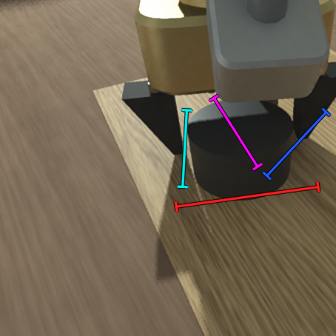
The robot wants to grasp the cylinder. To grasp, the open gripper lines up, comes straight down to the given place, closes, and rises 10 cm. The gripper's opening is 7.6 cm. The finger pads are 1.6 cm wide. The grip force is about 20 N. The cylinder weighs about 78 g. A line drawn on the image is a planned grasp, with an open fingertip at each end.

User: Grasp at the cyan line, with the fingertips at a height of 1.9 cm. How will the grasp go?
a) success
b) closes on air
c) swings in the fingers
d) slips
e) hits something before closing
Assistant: d
